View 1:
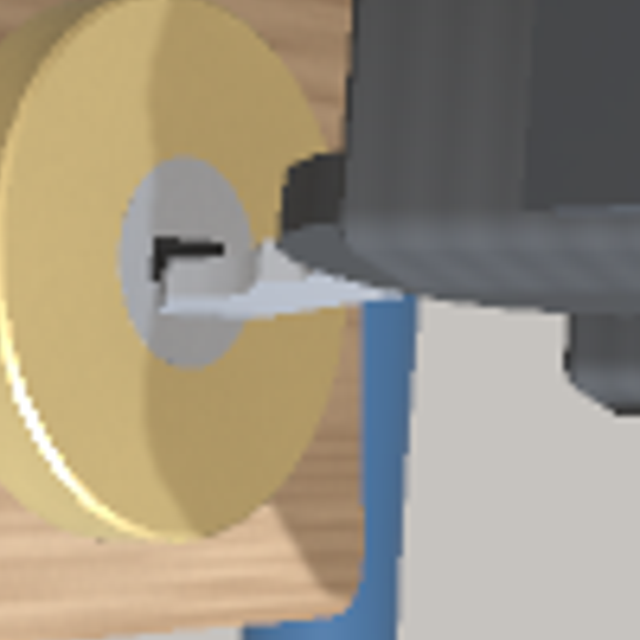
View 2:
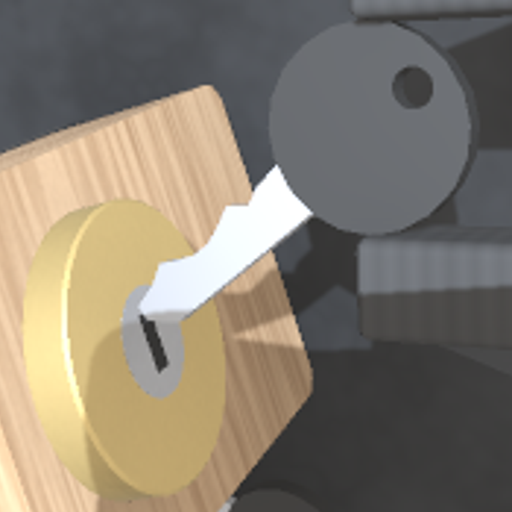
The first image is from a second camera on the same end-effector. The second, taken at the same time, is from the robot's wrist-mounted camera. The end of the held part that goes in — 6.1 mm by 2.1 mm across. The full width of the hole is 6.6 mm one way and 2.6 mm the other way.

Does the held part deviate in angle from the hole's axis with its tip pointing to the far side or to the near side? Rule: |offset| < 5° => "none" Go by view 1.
Far side
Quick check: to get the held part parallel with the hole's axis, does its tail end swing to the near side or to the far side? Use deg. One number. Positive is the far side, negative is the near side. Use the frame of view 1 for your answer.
22
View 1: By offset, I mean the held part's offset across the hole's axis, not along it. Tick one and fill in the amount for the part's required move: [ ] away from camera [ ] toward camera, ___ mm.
Away from camera, 3.9 mm
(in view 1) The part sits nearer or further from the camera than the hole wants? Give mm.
Nearer, 3.9 mm.
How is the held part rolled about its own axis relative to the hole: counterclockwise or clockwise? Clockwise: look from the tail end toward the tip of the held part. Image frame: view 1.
Clockwise
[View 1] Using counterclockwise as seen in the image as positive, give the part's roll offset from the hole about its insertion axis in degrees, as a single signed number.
-9
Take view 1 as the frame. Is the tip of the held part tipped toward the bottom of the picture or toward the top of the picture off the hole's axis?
Down
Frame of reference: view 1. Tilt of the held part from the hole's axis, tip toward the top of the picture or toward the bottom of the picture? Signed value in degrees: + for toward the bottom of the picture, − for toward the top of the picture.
4
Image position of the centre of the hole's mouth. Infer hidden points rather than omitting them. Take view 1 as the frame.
(188, 262)
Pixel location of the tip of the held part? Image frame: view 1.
(171, 295)
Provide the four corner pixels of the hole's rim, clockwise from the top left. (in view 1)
(151, 235), (225, 242), (224, 288), (151, 282)
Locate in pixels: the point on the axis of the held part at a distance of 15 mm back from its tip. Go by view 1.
(309, 270)
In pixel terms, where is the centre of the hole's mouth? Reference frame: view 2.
(153, 340)
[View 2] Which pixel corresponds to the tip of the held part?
(148, 311)
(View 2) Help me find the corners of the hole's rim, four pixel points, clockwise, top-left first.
(138, 316), (149, 307), (168, 364), (157, 374)
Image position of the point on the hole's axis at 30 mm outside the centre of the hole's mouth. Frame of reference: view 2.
(411, 286)
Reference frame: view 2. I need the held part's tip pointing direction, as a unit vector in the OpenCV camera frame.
[-0.69, 0.63, 0.37]
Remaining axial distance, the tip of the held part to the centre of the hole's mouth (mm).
1.9 mm
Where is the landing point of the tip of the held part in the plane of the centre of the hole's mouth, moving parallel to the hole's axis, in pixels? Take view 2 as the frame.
(133, 314)
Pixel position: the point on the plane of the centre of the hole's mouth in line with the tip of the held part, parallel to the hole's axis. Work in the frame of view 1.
(145, 296)
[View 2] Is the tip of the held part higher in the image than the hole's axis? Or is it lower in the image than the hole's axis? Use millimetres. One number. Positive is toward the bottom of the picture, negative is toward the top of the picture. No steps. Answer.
-3.1
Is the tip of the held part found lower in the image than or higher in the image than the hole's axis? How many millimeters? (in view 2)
Higher, 3.1 mm
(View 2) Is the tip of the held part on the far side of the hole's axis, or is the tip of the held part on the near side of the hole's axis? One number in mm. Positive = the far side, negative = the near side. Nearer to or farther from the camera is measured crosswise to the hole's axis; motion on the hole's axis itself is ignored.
-3.0
